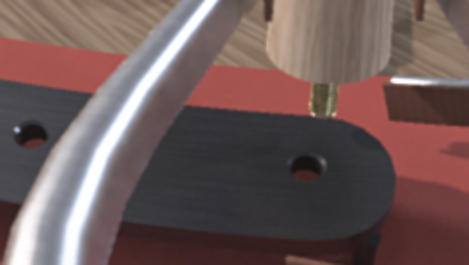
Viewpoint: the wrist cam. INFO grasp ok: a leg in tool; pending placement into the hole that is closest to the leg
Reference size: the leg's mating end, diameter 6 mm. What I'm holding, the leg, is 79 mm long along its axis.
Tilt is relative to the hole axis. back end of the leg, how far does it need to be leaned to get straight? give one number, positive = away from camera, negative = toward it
-10°
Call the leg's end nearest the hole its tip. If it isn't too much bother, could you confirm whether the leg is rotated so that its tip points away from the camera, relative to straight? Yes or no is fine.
No
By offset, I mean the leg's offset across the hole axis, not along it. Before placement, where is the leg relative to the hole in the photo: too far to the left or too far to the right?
It's too far to the right.
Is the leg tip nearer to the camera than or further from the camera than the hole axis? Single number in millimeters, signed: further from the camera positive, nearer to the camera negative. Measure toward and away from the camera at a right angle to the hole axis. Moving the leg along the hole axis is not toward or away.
11.2
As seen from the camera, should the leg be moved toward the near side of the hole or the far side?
near
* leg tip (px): (322, 111)
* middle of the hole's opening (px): (306, 166)
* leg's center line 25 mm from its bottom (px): (331, 14)
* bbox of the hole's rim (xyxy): [290, 153, 323, 179]
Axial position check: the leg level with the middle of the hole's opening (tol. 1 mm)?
no
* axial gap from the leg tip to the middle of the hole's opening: 6.2 mm
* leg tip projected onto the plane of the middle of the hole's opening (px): (320, 129)
